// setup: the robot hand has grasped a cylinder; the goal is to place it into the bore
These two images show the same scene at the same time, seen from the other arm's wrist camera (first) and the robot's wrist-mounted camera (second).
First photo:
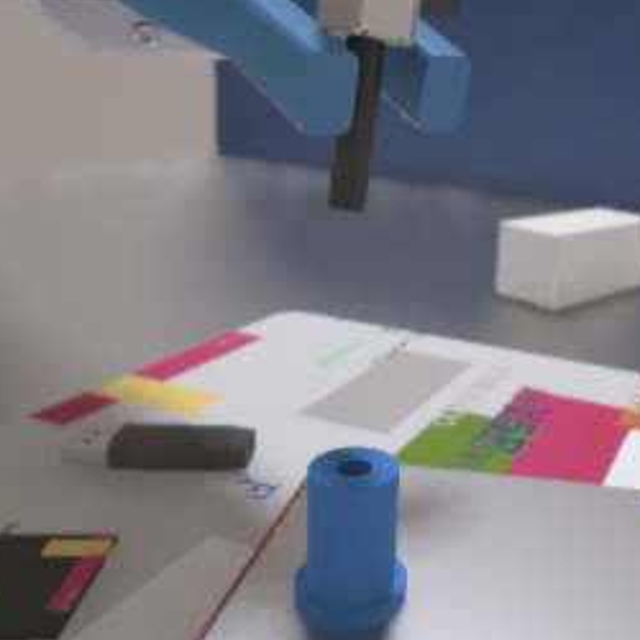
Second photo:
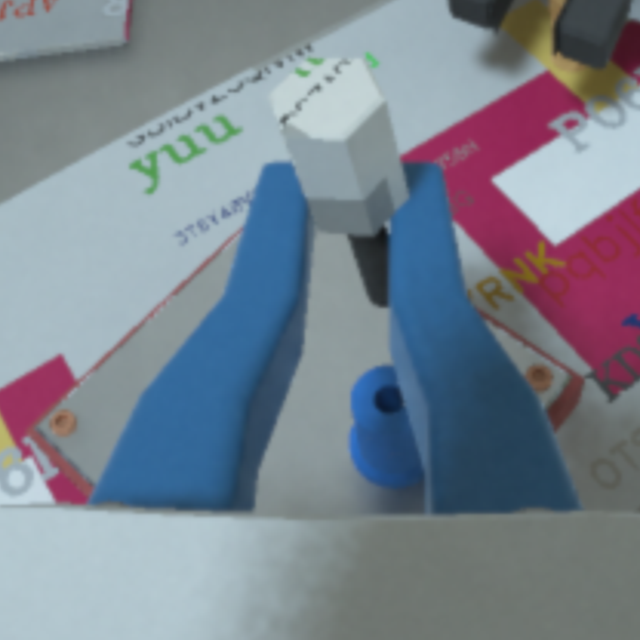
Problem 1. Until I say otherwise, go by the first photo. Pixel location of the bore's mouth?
(354, 467)
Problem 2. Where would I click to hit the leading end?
(346, 208)
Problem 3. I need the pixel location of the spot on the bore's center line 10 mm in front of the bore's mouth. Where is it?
(355, 410)
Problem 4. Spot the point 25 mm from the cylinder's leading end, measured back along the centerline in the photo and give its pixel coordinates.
(366, 40)
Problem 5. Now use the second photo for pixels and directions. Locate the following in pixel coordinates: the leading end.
(385, 291)
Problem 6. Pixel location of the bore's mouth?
(389, 399)
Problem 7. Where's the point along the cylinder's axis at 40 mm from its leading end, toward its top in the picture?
(335, 128)
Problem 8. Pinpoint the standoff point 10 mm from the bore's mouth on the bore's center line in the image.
(386, 376)
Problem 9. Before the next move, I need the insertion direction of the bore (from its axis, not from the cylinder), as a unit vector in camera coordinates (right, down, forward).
[0.05, 0.62, 0.78]
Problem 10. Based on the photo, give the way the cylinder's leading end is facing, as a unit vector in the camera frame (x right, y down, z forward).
[0.15, 0.62, 0.77]
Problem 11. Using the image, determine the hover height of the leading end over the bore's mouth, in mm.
43 mm
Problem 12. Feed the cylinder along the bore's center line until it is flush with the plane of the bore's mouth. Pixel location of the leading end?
(397, 406)
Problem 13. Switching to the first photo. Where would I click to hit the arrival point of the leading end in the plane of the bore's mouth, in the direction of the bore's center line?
(340, 465)
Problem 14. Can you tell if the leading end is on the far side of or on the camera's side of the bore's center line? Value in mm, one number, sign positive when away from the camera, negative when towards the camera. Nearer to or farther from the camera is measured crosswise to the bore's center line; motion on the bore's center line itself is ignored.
+1
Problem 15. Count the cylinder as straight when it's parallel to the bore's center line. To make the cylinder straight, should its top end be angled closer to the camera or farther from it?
It should be angled closer to the camera.
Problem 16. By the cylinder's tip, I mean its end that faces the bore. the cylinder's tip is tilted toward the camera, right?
yes
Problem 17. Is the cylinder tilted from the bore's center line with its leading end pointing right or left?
Left
